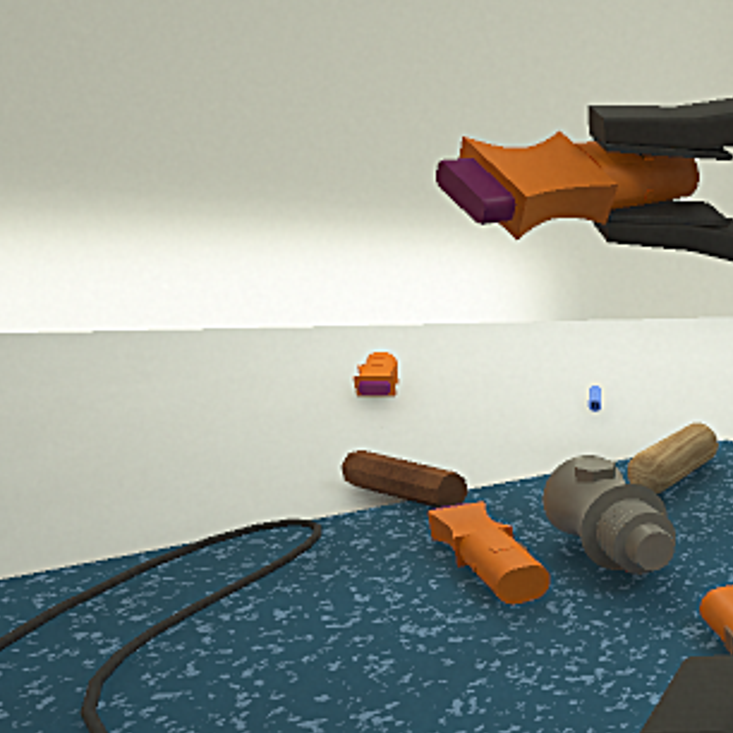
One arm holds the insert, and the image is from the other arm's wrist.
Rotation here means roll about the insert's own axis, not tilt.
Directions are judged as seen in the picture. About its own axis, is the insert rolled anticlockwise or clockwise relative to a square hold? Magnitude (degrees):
Clockwise, 24 deg

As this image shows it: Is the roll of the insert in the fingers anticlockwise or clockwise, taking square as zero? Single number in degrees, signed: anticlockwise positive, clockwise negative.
-24
